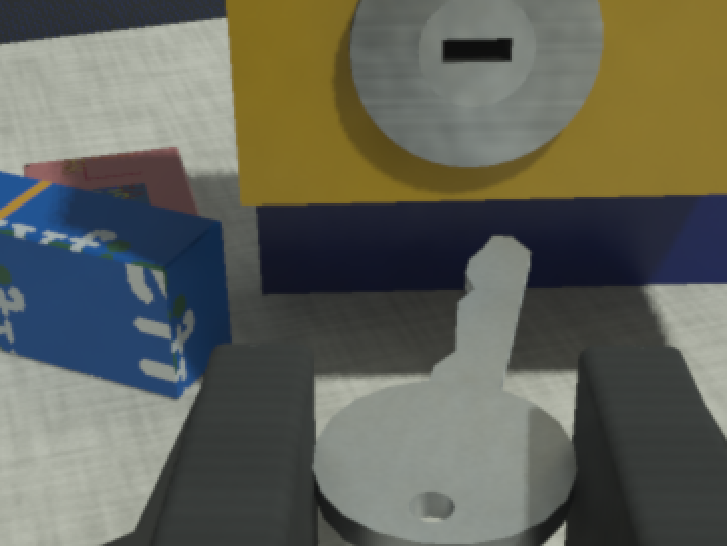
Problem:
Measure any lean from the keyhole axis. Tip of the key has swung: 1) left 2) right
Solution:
2
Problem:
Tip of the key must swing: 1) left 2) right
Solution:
1
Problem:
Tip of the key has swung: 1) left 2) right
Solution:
2
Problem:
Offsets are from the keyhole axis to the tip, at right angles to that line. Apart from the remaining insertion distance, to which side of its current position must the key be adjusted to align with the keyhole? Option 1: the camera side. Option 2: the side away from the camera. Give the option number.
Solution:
1
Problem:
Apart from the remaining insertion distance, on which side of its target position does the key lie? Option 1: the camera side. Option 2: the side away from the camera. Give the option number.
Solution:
2
